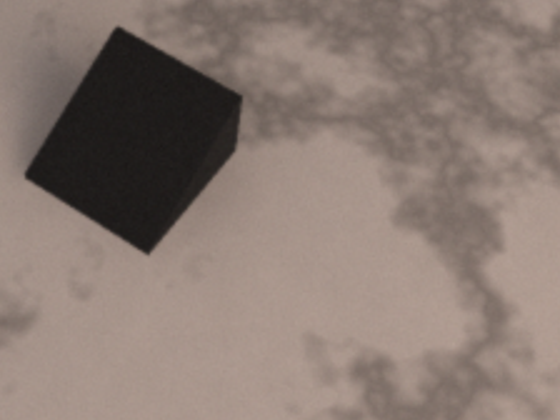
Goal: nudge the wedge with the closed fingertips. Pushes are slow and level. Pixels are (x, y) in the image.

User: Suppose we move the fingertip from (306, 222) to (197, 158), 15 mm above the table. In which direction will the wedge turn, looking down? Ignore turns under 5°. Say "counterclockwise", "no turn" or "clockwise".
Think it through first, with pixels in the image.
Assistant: In the image, it goes mostly left.
The center of mass is at (144, 131). Projected to the push's height, it's at (145, 127).
The push's line passes through the center of mass.
Pushing left, through the center of mass, slides it with almost no turn.
Answer: no turn
